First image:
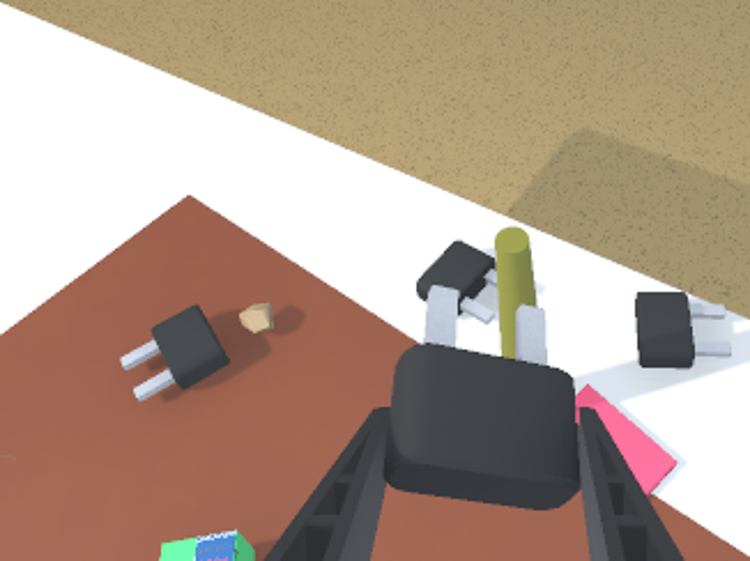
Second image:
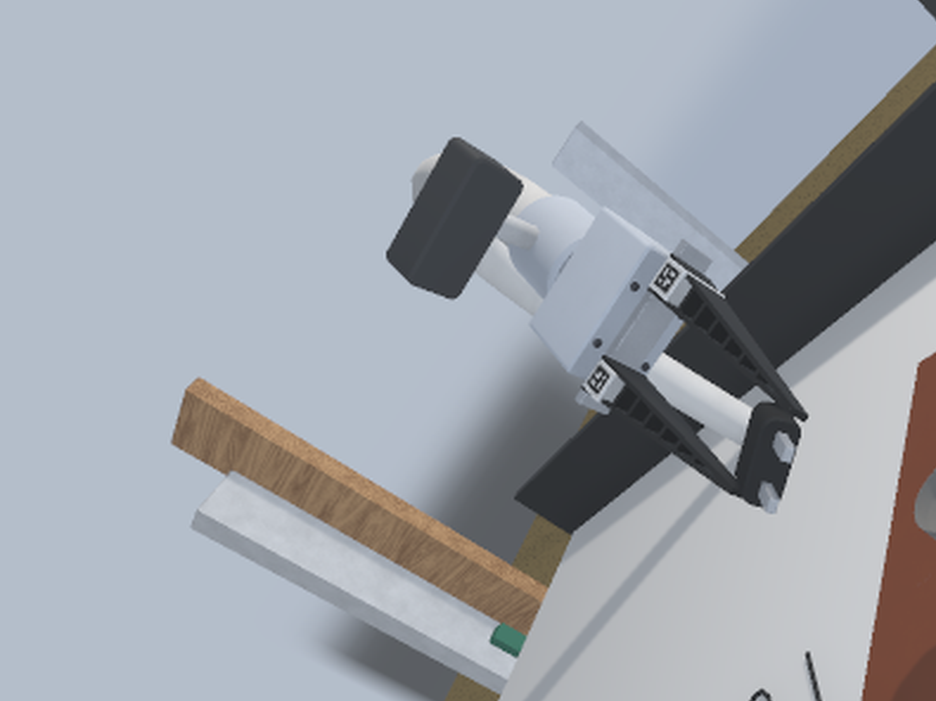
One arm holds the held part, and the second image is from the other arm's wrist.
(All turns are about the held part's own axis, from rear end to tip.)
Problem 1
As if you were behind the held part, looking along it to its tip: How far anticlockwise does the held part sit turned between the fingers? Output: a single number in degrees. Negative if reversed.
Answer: -22
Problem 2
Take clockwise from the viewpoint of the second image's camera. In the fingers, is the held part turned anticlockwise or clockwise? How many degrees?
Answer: 22° anticlockwise
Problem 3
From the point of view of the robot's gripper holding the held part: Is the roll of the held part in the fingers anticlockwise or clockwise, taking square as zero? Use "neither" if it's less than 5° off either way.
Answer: clockwise
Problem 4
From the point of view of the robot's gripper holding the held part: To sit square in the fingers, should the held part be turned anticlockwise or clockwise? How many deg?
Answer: 22° anticlockwise
